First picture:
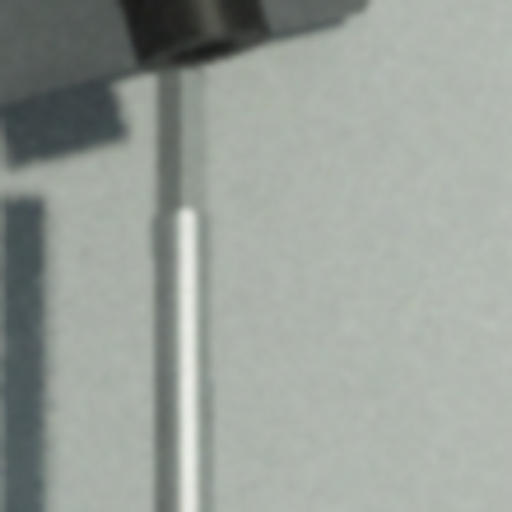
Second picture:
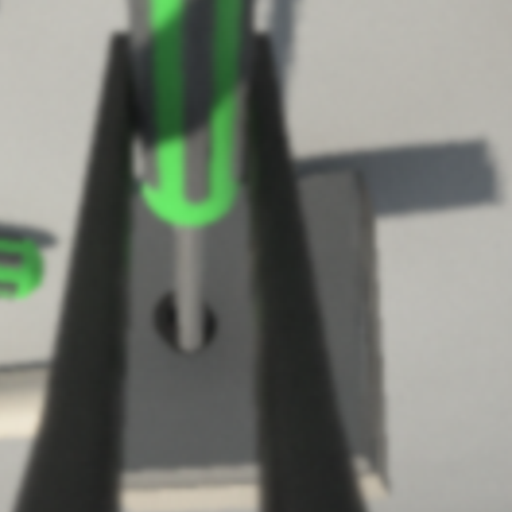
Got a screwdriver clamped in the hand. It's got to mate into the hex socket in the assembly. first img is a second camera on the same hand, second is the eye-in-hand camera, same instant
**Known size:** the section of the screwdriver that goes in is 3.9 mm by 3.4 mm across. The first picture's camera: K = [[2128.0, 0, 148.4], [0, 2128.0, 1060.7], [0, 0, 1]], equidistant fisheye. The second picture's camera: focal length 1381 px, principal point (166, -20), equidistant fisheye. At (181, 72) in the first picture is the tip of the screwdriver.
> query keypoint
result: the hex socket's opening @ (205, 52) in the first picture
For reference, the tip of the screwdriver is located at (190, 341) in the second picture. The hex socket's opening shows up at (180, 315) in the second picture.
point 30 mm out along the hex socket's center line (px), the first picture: (319, 459)
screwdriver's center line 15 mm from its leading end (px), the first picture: (182, 288)
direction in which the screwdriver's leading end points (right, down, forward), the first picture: [-0.01, -0.97, -0.22]
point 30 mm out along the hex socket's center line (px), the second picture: (126, 243)
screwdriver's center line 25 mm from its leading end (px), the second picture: (190, 286)
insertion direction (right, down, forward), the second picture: [0.27, 0.55, 0.79]
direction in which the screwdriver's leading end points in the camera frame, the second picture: [0.02, 0.55, 0.83]
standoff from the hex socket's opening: 2.2 mm
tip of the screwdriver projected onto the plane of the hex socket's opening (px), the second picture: (193, 345)
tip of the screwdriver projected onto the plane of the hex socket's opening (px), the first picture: (172, 42)

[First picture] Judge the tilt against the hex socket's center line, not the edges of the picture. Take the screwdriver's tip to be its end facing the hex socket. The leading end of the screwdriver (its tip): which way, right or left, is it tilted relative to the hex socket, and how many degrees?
Right, 14.7°

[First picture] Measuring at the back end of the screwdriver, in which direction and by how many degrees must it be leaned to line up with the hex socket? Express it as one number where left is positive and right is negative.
-14.7°

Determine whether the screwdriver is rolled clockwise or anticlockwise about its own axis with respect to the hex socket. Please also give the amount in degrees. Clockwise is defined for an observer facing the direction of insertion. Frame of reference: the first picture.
Hard to tell from this view: somewhere between 15.0° clockwise and 22.0° anticlockwise. A closer look or another angle would help.

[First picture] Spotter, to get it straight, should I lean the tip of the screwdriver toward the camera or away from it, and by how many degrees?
Toward the camera, 2.4°

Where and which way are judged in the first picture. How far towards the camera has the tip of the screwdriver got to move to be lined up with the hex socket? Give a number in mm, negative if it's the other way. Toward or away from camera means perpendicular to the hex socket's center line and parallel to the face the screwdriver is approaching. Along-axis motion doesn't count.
-5.7

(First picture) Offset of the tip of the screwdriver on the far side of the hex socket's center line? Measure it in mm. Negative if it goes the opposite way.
-5.7
